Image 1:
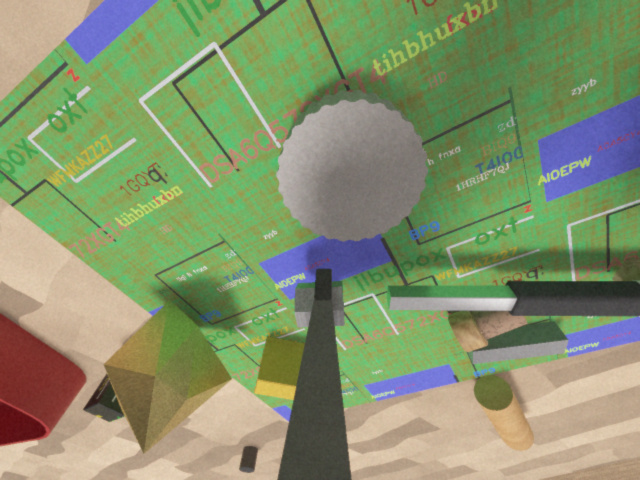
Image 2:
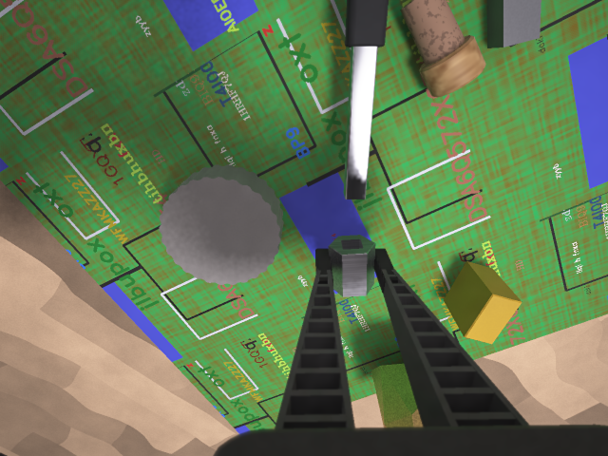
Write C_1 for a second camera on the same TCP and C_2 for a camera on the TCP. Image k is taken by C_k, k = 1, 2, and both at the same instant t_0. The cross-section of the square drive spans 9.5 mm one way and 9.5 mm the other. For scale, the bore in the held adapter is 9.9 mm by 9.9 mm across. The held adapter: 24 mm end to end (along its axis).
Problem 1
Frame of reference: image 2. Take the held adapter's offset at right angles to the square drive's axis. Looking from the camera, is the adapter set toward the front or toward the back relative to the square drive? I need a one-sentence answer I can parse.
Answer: It is set toward the front.
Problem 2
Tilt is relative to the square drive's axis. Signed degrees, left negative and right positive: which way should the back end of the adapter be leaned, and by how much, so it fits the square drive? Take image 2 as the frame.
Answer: -4°
